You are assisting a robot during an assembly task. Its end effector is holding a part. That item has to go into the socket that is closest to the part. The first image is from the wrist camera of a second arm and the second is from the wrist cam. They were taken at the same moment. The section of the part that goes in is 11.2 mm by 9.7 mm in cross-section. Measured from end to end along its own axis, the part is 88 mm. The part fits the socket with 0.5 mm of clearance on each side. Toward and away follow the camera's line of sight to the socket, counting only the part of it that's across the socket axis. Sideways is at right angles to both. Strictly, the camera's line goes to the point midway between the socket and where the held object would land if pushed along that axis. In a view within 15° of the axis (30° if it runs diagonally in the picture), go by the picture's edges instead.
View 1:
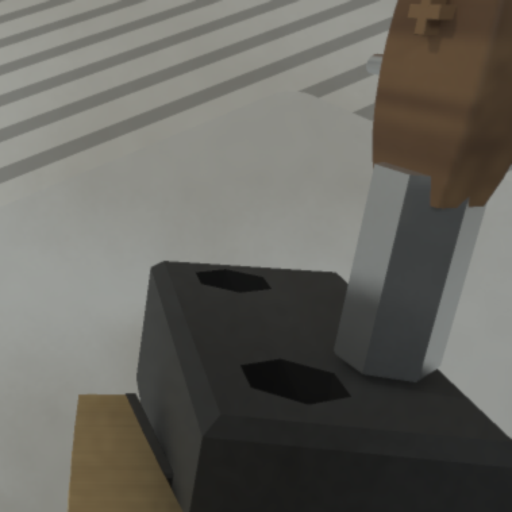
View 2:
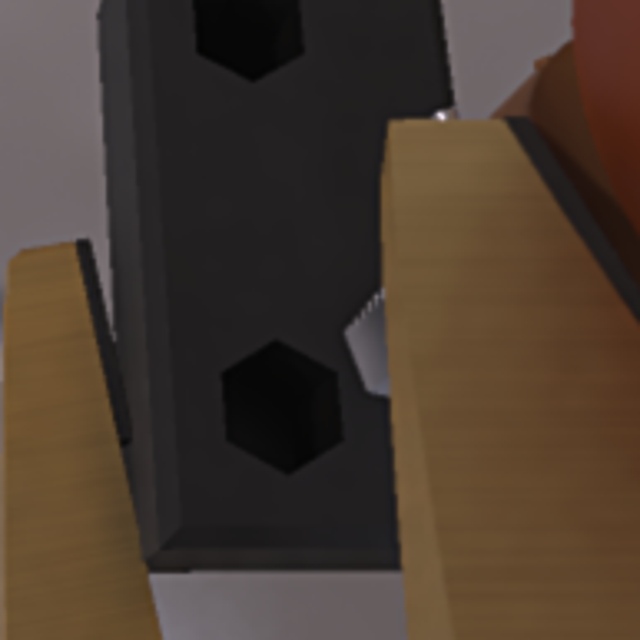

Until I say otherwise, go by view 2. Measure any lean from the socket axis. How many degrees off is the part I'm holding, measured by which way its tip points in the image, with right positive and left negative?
2°

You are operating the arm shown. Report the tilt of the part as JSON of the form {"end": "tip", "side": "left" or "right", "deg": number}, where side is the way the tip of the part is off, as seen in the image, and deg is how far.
{"end": "tip", "side": "right", "deg": 2}

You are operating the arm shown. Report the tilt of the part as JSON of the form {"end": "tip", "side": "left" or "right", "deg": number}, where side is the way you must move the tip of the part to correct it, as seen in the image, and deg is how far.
{"end": "tip", "side": "left", "deg": 2}

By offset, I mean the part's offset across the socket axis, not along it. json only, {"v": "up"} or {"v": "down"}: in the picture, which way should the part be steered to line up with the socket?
{"v": "down"}

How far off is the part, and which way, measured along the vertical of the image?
5.2 mm toward the top

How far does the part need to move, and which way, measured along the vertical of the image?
5.2 mm toward the bottom

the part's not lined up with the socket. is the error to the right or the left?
to the right

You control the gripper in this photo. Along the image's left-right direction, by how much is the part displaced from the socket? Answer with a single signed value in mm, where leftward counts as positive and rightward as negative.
-11.4 mm

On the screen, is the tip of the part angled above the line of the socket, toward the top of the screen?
Yes

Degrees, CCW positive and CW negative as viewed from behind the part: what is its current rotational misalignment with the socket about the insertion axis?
17°
